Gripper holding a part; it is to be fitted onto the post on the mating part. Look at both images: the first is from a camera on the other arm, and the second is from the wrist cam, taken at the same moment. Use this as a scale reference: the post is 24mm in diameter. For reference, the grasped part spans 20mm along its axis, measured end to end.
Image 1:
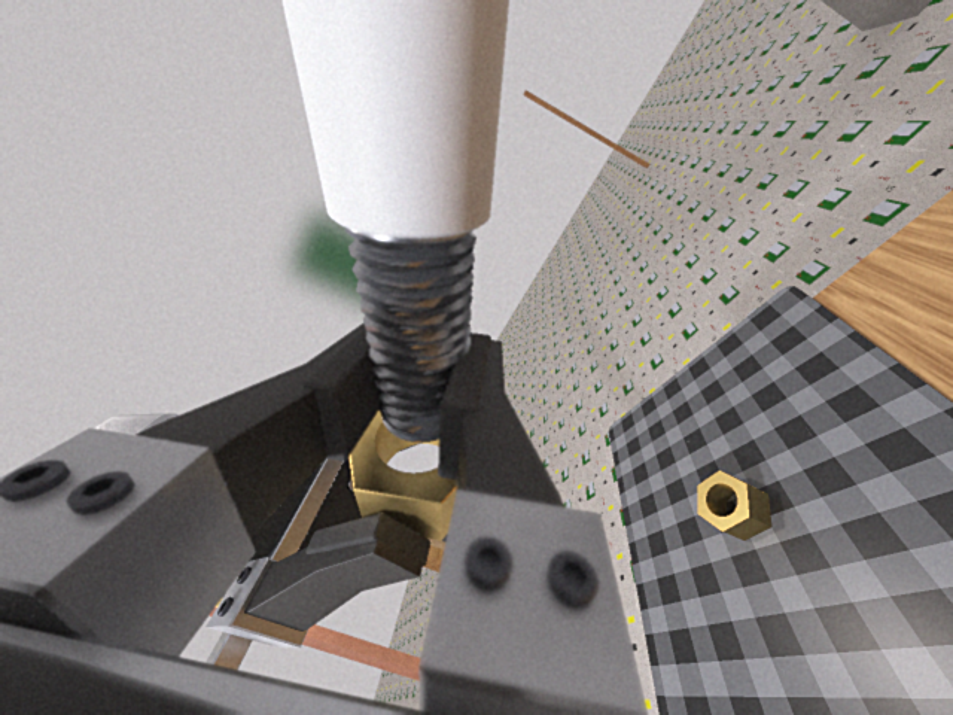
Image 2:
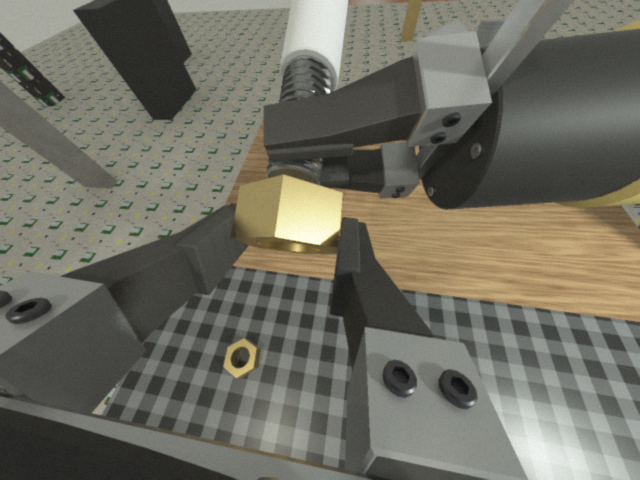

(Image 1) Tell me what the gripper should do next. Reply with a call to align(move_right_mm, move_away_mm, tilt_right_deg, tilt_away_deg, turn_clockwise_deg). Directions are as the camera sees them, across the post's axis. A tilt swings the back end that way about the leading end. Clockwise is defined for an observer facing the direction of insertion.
align(2.1, 1.9, 1, 1, 0)
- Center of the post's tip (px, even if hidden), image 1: (424, 410)
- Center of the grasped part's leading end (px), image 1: (418, 435)
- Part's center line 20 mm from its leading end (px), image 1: (420, 473)
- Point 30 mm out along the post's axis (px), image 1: (427, 469)
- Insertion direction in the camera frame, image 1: [0.07, -0.78, -0.62]
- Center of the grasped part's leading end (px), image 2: (295, 199)
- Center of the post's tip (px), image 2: (293, 181)
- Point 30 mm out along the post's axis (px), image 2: (283, 249)
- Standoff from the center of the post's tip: 8.4 mm
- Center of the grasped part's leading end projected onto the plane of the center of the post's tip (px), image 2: (298, 180)
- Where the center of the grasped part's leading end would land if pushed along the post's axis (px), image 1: (416, 416)
